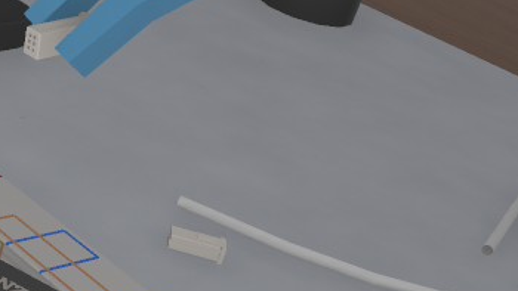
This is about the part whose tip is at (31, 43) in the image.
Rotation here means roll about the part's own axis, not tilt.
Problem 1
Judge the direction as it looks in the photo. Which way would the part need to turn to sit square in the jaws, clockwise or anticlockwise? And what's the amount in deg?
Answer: 17° clockwise
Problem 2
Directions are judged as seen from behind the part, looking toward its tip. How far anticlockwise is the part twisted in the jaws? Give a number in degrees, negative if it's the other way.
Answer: -17
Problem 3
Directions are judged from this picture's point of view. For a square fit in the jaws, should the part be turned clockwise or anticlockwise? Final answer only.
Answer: clockwise
